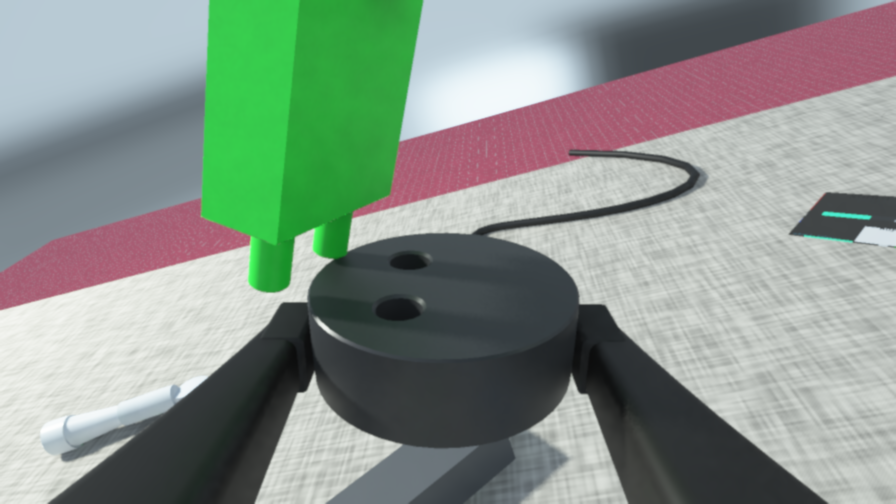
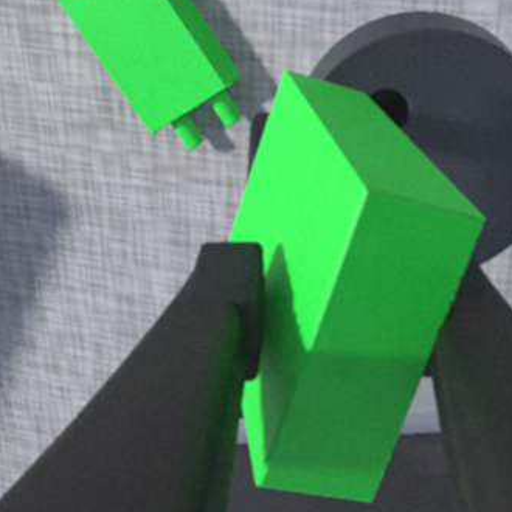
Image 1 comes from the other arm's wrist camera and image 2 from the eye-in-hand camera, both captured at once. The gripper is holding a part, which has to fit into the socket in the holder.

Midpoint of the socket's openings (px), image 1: (405, 281)
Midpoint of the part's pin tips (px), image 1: (301, 267)
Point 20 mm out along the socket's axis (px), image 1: (402, 173)
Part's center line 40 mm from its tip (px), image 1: (328, 36)
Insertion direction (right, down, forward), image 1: [-0.01, 0.91, 0.41]
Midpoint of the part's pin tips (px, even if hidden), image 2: (280, 159)
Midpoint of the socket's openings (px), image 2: (386, 161)
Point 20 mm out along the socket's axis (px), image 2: (394, 204)
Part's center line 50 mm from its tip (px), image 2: (336, 283)
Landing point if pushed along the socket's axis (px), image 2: (280, 156)
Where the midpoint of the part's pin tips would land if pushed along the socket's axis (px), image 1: (302, 276)
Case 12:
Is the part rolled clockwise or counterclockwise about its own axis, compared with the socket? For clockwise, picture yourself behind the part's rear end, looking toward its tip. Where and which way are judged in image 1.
Clockwise
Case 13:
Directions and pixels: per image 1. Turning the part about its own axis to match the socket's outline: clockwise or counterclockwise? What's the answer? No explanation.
Counterclockwise
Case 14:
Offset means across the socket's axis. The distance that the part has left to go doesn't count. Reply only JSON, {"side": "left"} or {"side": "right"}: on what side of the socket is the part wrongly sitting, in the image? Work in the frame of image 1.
{"side": "left"}
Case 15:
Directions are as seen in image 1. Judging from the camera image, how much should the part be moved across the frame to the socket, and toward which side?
18.2 mm toward the right
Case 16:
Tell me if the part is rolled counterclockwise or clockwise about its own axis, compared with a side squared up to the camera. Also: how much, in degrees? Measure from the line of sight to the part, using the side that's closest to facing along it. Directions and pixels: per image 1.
Clockwise, 33°
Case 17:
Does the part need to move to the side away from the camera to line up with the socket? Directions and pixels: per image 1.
No
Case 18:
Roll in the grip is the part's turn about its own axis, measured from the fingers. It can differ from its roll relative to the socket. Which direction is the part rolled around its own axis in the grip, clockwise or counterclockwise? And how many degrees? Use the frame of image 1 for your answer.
Clockwise, 20°
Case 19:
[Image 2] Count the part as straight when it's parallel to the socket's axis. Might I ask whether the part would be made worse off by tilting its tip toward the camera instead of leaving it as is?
No
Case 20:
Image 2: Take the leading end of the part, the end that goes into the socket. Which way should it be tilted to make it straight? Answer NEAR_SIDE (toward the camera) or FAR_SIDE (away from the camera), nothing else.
NEAR_SIDE
